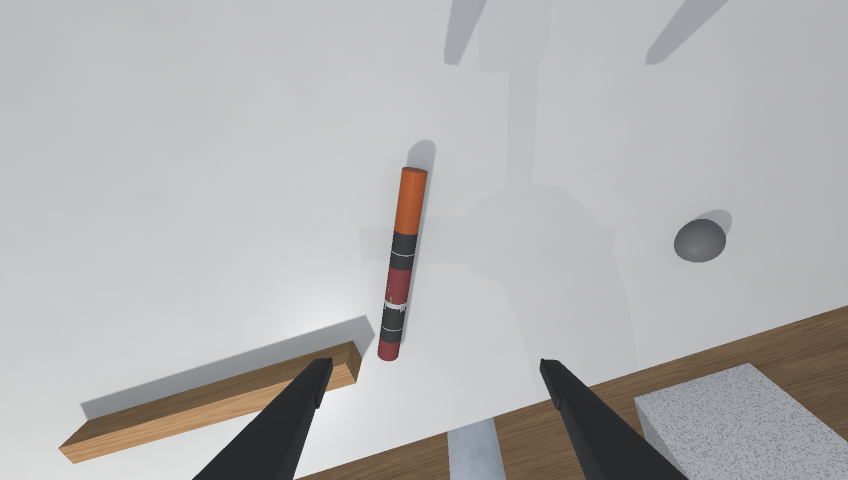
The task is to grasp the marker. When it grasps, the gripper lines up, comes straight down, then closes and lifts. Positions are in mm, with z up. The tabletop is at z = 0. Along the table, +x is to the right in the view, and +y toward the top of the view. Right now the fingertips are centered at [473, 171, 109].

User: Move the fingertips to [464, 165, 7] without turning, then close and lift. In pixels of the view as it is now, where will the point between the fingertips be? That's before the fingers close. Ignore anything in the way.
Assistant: [419, 271]

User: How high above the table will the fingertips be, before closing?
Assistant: 7 mm

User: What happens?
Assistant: It's held firmly, and lifts cleanly.

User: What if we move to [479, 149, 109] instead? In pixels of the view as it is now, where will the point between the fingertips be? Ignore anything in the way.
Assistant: [448, 404]

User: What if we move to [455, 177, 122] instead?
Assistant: [389, 374]
